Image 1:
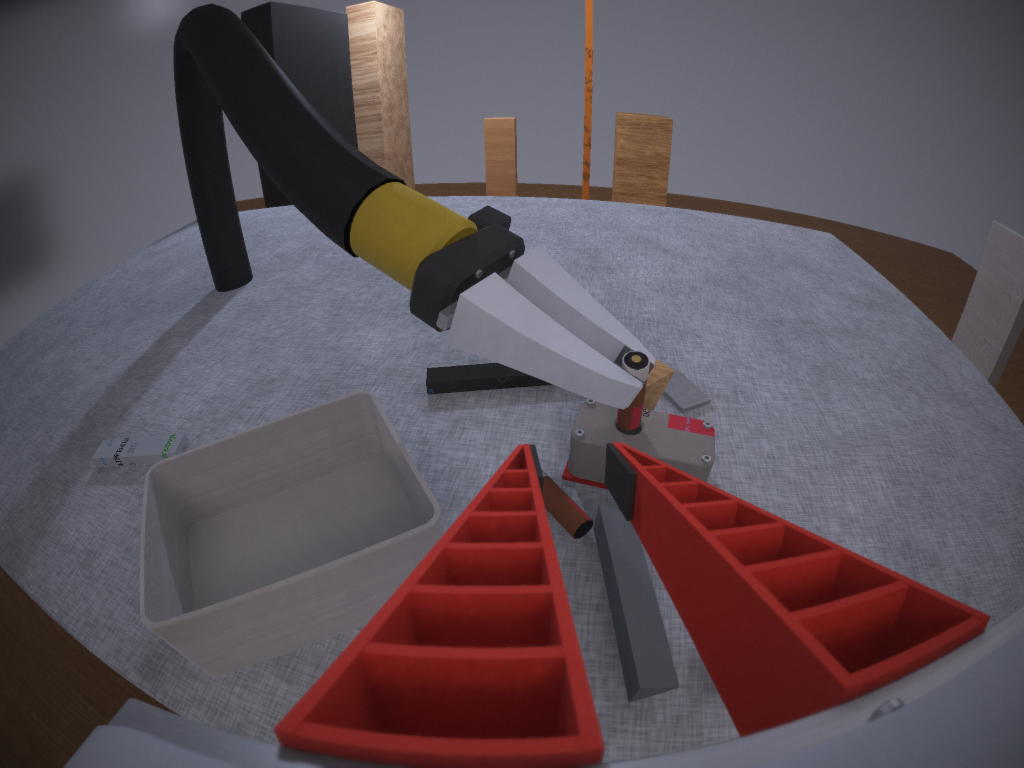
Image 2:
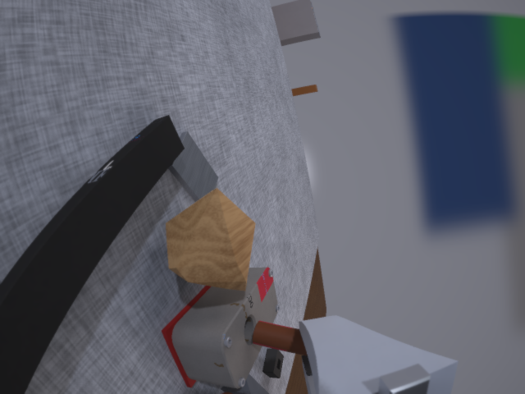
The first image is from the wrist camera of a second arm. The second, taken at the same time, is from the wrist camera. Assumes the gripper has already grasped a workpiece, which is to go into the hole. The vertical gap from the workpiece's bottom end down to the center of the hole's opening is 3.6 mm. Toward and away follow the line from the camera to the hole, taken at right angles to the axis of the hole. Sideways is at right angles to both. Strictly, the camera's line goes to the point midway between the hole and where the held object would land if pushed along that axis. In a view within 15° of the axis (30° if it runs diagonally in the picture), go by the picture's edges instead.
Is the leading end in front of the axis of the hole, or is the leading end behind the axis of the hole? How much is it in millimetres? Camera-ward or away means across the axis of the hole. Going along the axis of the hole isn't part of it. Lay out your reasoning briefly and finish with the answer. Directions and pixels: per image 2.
Image 2: leading end at [256, 332], hole at [250, 329]
Image 1: leading end at [628, 420], hole at [629, 424]
Let g be the gap along the axis, d the offset away from image 2's camera, and s the offset downward in image 2
s ≈ 1.0 mm
In image 2 it looks 3.3 mm out along the axis: 0.92 g + 0.38 d = 3.3
In image 1 it looks -0.8 mm across the axis (right is positive): 0.75 d - 0.67 s = -0.8
Solving: g = 3.7 mm, d = -0.2 mm
Answer: 0.2 mm in front
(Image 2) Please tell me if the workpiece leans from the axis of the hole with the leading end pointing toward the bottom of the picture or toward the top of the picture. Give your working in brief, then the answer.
Leading end at [256, 332]
20 mm back along its center line: [290, 339]
If it were straight, that would be at [290, 333]
The difference has a component of 6.3 px toward the bottom of the picture
At about 1.74 px/mm, that's 6.3 / 1.74 = 3.6 mm
Its tail end leans asin(3.6 / 20) = 10° that way, so its leading end points toward the top of the picture
Answer: Up
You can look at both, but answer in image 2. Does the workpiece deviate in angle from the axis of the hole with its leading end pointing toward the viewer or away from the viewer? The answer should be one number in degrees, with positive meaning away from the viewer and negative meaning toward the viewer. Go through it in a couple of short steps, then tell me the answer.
If it were straight, the workpiece would be seen about 69° from end-on
It's seen about 76° from end-on
Its tail end leans 76 - 69 = 7° away from the viewer, so its leading end points toward the viewer
Answer: -7
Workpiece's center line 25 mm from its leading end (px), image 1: [632, 392]
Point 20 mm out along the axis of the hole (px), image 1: [634, 398]
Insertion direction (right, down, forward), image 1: [0.02, 0.81, 0.59]
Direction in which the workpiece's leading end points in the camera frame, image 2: [-0.95, -0.11, 0.30]
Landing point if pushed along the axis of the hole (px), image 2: [250, 331]
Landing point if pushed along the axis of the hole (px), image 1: [627, 425]
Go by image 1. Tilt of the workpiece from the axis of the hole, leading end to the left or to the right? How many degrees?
2 deg right
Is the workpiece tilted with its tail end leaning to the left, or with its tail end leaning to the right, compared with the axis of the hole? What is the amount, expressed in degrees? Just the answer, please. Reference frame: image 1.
2 deg left
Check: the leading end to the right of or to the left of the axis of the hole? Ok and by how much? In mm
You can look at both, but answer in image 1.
0.8 mm left
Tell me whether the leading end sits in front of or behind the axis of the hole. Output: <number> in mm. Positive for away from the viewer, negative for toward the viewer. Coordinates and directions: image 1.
-0.7
